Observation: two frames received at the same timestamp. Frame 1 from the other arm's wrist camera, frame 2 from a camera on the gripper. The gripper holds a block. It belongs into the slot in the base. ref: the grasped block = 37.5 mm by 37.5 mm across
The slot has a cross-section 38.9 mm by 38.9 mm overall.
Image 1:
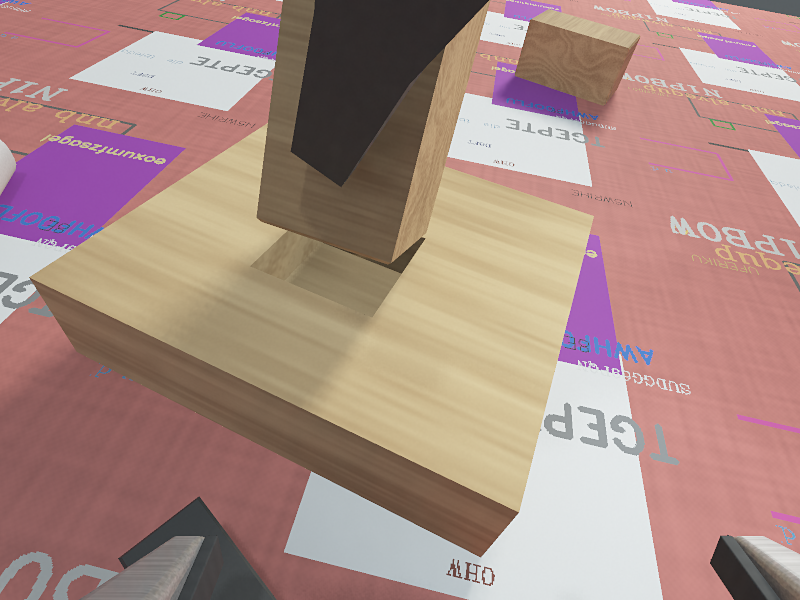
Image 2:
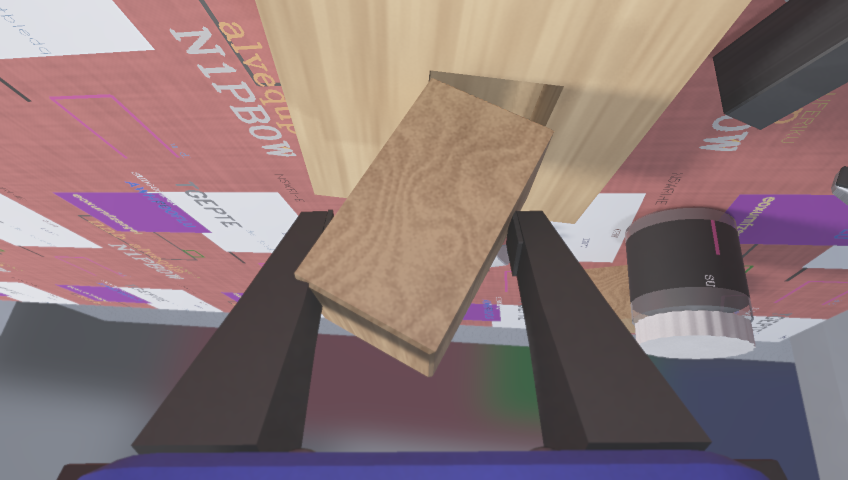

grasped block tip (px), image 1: (349, 229)
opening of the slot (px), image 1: (343, 251)
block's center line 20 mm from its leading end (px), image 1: (363, 159)
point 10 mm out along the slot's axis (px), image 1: (344, 225)
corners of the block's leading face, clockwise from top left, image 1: (261, 221), (320, 202), (422, 235), (387, 264)
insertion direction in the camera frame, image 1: [-0.11, 0.68, 0.72]
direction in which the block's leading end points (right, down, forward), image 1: [-0.24, 0.89, 0.40]
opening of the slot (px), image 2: (485, 120)
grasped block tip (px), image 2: (484, 141)
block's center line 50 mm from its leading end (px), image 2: (404, 273)
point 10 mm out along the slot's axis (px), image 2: (483, 146)
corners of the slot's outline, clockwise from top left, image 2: (429, 70), (564, 86), (529, 160), (422, 148)
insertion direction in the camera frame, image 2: [0.10, -0.91, 0.41]
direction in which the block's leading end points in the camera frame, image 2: [0.48, -0.80, 0.36]
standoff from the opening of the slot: 9.3 mm
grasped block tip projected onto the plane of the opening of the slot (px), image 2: (486, 117)
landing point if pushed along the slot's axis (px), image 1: (348, 253)
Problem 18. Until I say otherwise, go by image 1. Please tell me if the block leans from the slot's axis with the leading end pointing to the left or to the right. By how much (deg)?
left, 8.8 degrees
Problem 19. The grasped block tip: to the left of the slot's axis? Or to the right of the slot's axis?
right
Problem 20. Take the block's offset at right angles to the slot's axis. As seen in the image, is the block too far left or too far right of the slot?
Too far right
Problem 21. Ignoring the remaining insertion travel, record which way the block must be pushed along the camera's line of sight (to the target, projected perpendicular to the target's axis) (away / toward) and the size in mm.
Away, 0.8 mm
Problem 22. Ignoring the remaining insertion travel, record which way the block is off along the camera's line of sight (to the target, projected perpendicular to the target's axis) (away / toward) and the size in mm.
Toward, 0.8 mm
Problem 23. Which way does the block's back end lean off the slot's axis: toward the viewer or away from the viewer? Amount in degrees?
away, 21.8 degrees
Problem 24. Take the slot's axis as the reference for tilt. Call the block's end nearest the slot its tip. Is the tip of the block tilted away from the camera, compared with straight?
No
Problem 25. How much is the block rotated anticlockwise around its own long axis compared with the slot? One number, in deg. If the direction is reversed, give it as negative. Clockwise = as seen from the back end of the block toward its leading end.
3.1
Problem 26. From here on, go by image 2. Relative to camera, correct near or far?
Far
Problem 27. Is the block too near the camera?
Yes
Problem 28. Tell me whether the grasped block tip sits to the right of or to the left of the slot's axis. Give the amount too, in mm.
right, 0.2 mm
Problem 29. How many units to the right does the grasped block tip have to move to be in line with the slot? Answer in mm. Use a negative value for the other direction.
-0.2
